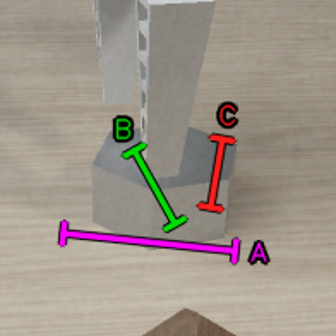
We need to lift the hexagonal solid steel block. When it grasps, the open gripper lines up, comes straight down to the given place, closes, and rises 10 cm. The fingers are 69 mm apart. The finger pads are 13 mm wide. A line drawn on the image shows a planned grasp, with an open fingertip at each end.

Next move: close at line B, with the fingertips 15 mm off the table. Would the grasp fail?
No.
